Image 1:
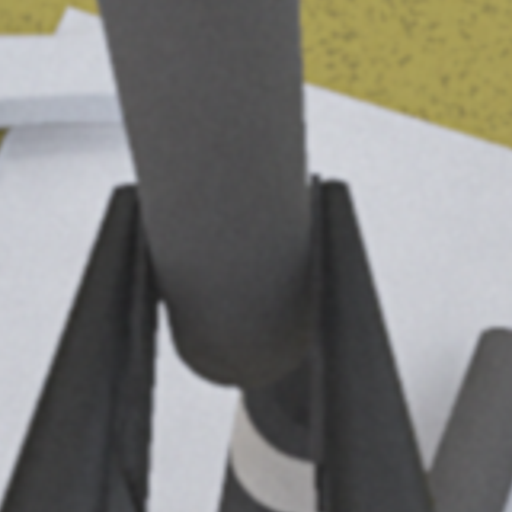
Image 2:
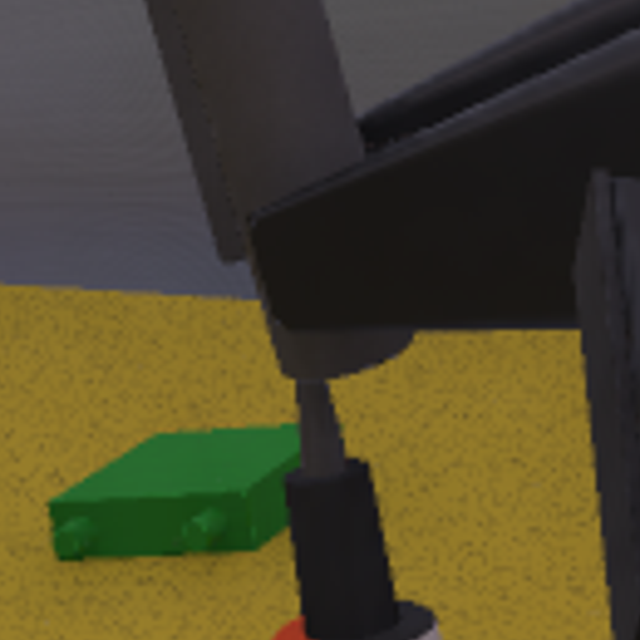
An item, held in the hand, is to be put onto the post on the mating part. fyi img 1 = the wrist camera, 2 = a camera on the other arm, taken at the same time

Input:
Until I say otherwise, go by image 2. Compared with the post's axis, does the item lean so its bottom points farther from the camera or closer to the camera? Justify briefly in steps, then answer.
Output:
If it were straight, the item would be seen about 79° from end-on
It's seen about 72° from end-on
Its rear end leans 79 - 72 = 7° closer to the camera, so its bottom points farther from the camera
Final answer: Farther
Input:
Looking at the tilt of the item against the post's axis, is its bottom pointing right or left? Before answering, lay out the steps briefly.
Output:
Bottom at [348, 353]
30 mm back along its center line: [261, 45]
If it were straight, that would be at [294, 33]
The difference has a component of 34.6 px left
At about 11.03 px/mm, that's 34.6 / 11.03 = 3.1 mm
Its rear end leans asin(3.1 / 30) = 6° that way, so its bottom points right
Final answer: Right
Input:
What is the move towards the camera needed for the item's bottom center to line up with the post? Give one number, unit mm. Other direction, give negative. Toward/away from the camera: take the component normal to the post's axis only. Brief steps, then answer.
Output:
Image 2: bottom at [348, 353], post at [308, 367]
Image 1: bottom at [242, 323], post at [348, 290]
Let g be the gap along the axis, d the offset away from image 2's camera, and s the offset to the right in image 2
s ≈ 3.9 mm
In image 2 it looks 0.6 mm out along the axis: 0.98 g + 0.2 d = 0.6
In image 1 it looks -8.0 mm across the axis (right is positive): 0.93 d + 0.36 s = -8.0
Solving: g = 2.7 mm, d = -10.1 mm
Final answer: -10.1
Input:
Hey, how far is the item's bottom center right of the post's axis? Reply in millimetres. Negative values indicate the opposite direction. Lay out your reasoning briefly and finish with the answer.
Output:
Bottom at [348, 353], post at [308, 367]
Gap along the axis ≈ 2.6 mm
Pushed straight on, it lands at [352, 381]
Its miss has a component of 41.1 px right
Scale that way ≈ 10.59 px/mm
Offset = 41.1 / 10.59 = 3.9 mm
Final answer: 3.9
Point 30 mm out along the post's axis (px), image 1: [397, 133]
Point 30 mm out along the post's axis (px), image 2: [256, 61]
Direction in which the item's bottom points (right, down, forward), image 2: [0.26, 0.95, 0.18]
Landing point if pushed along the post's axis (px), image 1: [240, 334]
